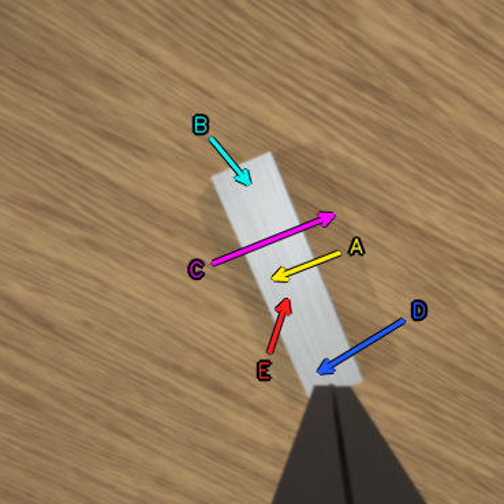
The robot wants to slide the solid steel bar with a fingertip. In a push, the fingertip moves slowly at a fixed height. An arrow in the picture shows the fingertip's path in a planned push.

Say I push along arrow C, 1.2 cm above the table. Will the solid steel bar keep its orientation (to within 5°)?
No.
